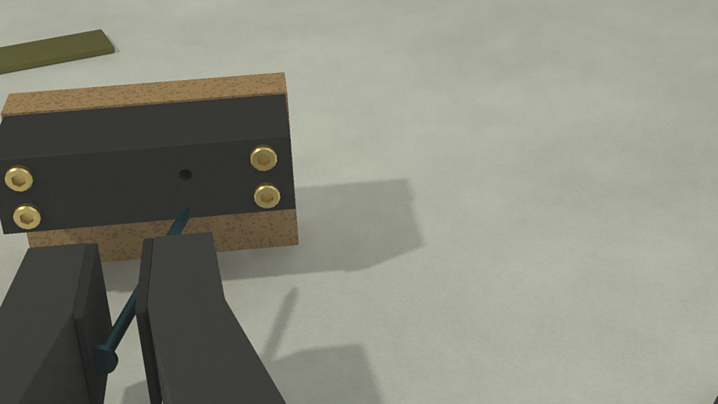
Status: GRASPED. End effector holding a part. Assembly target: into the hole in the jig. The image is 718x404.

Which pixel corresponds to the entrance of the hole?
(185, 175)
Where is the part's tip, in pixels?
(189, 207)
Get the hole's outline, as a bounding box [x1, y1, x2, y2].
[178, 169, 192, 181]
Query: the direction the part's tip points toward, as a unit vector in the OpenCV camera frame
[0.16, -0.51, 0.85]
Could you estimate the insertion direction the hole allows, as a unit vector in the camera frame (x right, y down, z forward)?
[-0.11, -0.49, 0.87]
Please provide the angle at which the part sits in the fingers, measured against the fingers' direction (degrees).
16
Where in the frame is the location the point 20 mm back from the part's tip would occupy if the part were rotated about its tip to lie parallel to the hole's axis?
(186, 263)
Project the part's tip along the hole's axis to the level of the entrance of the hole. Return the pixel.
(189, 190)
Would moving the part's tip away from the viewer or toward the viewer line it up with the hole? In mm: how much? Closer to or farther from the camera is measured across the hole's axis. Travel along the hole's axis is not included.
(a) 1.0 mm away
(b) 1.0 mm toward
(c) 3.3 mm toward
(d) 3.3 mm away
c
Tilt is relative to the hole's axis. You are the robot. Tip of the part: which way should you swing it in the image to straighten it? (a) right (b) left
b
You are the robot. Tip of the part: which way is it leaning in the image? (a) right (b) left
a
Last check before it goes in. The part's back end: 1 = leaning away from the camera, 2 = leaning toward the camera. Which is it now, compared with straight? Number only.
1
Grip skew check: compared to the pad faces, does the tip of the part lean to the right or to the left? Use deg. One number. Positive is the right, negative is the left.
15
